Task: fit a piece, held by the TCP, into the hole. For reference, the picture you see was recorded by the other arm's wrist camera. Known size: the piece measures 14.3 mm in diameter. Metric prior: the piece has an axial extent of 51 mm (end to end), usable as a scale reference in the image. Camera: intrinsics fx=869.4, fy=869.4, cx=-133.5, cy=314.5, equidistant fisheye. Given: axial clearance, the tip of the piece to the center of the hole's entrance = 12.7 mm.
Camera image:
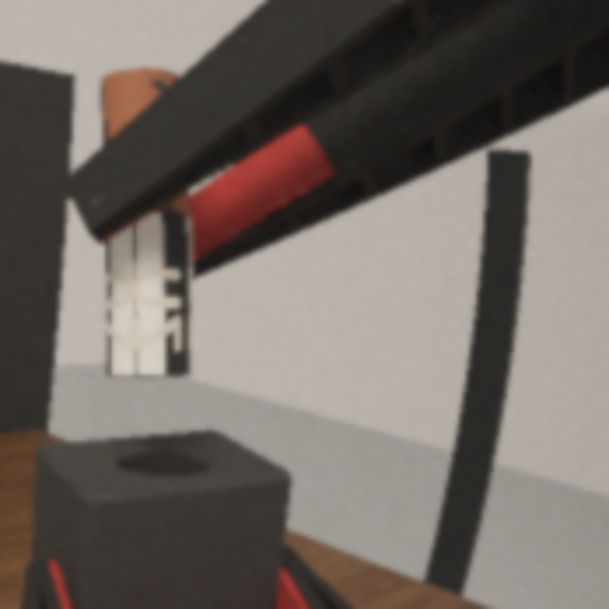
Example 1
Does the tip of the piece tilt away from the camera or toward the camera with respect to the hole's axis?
Toward
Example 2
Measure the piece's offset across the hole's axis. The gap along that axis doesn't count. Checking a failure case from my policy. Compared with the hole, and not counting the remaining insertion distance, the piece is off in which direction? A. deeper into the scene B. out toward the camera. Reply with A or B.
A
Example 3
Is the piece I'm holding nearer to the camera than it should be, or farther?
It's farther than it should be.
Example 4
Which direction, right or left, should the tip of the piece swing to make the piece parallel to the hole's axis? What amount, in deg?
Left, 2.0°
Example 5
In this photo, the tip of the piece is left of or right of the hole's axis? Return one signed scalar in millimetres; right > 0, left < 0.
-3
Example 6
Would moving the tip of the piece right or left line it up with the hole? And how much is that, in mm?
Right, 3 mm
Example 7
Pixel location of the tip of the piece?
[149, 376]
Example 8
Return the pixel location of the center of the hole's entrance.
[163, 459]
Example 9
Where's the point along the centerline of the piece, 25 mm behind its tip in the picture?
[147, 224]
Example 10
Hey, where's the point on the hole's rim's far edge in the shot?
[163, 445]
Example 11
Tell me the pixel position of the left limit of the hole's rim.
[117, 456]
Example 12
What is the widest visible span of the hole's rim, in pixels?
91 px
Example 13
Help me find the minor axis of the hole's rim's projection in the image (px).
28 px
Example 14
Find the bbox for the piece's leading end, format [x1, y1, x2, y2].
[106, 375, 192, 377]
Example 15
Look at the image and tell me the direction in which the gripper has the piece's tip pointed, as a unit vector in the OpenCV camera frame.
[-0.01, 1.00, -0.05]
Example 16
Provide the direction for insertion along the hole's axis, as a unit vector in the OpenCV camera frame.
[0.02, 0.99, 0.14]
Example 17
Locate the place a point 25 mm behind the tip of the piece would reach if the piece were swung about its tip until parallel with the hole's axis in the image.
[152, 222]
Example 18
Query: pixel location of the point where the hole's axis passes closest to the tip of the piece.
[167, 382]
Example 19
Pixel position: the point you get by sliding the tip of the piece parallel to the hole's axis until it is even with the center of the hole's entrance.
[146, 451]
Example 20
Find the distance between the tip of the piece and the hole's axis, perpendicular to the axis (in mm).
5 mm
